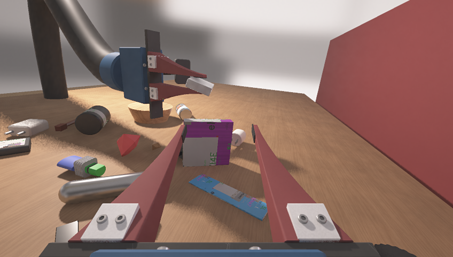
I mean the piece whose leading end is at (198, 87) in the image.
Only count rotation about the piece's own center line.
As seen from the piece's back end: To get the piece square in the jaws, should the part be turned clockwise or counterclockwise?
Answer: clockwise

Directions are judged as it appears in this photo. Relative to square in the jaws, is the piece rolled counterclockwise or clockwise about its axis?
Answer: clockwise
